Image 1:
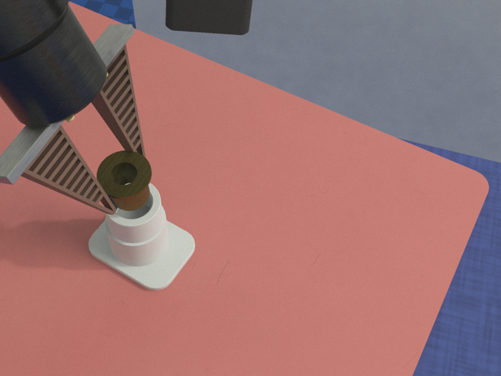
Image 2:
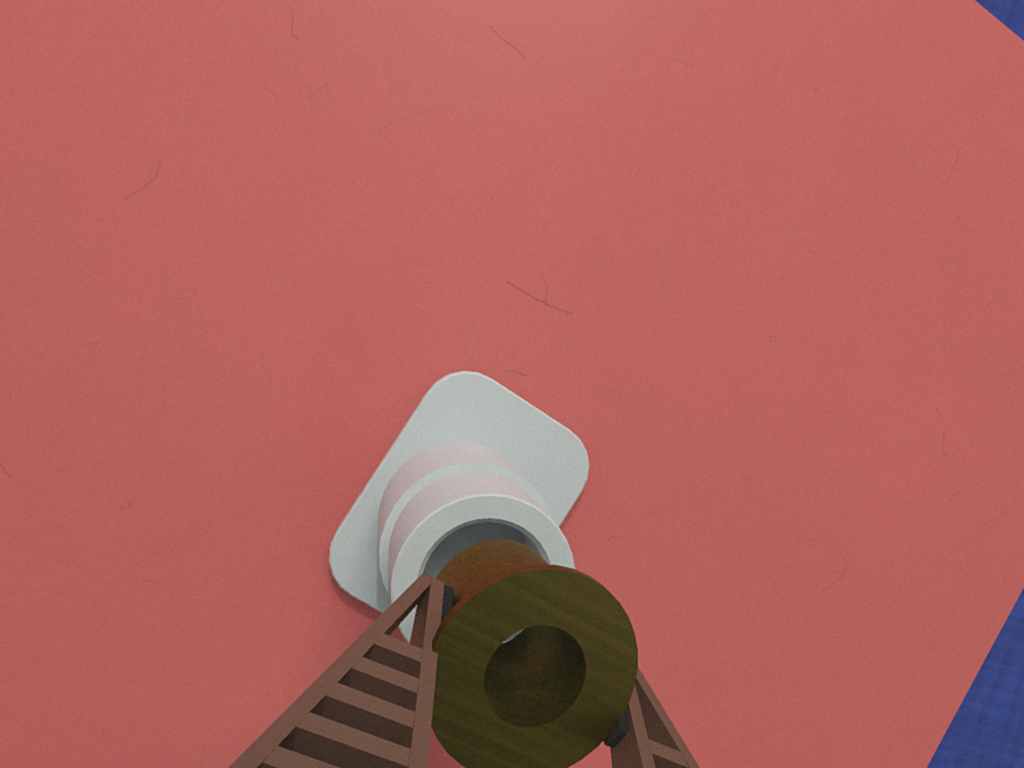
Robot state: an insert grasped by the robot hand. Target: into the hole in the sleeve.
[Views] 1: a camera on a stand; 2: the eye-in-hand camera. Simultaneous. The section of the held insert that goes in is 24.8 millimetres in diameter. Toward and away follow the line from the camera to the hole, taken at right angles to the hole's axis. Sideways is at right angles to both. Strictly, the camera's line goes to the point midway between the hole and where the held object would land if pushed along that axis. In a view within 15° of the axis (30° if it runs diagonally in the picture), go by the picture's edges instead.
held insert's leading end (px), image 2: [493, 604]
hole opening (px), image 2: [485, 586]
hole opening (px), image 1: [132, 201]
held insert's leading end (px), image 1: [130, 193]
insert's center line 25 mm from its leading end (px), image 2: [534, 674]
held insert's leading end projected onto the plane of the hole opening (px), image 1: [132, 201]
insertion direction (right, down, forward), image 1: [-0.03, 0.56, 0.83]
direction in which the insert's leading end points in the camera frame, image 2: [-0.27, -0.13, 0.95]
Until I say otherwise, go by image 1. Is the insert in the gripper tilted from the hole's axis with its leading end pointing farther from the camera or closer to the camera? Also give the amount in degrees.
farther, 4.0 deg
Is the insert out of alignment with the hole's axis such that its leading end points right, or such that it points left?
right
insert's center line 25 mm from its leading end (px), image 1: [124, 174]
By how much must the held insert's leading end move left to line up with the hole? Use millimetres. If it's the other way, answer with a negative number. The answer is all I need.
0.0
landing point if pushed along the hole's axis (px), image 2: [485, 586]
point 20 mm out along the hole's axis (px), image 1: [128, 184]
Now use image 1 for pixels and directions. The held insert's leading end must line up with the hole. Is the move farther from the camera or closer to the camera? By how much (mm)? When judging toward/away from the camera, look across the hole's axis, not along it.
0.0 mm
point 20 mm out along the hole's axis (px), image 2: [504, 628]
